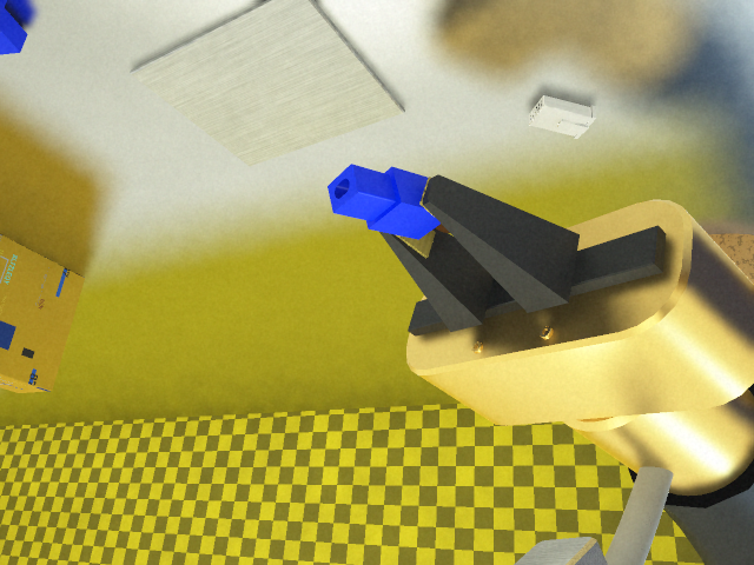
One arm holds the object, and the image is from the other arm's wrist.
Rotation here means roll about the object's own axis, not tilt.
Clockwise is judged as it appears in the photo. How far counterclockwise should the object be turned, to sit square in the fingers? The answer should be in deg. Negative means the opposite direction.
-13
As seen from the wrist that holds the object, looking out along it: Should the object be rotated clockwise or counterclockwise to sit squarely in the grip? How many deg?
13° counterclockwise
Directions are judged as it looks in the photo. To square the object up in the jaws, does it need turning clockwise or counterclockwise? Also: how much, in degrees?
13° clockwise
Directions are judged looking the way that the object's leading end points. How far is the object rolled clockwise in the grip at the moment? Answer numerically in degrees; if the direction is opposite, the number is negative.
13
